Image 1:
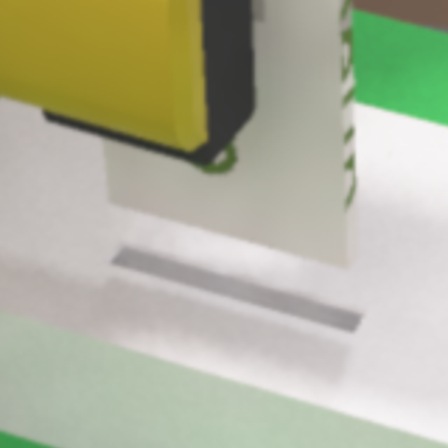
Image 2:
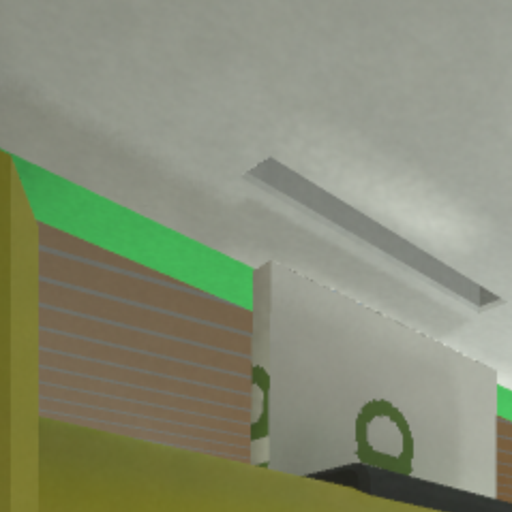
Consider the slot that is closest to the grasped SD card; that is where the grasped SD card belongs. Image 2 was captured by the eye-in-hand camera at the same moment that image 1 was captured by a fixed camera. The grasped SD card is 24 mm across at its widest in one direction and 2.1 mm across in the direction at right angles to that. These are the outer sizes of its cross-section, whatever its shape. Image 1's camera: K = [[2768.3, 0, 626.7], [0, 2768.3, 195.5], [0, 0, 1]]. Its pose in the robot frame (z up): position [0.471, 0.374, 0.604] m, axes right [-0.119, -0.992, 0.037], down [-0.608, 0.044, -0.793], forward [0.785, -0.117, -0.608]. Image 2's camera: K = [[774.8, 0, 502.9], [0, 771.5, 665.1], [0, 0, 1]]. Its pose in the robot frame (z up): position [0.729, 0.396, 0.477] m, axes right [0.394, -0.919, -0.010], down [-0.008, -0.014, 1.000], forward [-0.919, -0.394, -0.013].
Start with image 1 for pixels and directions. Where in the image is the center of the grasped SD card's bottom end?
(232, 231)
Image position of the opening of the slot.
(235, 286)
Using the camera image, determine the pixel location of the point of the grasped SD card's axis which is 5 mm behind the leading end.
(229, 187)
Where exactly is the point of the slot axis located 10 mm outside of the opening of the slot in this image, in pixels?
(230, 199)
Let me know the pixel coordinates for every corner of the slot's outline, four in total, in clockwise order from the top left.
(123, 243), (365, 311), (351, 330), (108, 260)
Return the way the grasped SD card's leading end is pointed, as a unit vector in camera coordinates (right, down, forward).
[-0.04, 0.79, 0.61]
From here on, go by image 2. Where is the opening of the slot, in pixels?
(392, 248)
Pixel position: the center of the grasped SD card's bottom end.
(392, 325)
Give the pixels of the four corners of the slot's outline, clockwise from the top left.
(247, 177), (270, 161), (502, 302), (479, 310)
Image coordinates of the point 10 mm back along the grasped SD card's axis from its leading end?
(390, 449)
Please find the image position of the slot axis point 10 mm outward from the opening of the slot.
(391, 371)
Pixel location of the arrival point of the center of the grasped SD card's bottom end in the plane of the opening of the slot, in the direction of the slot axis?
(393, 248)
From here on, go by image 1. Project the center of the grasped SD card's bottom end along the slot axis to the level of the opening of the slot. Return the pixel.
(235, 285)
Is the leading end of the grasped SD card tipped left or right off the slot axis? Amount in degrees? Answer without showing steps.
0°
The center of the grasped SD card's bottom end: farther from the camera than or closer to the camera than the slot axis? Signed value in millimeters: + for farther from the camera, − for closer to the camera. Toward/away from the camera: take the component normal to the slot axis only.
0.1
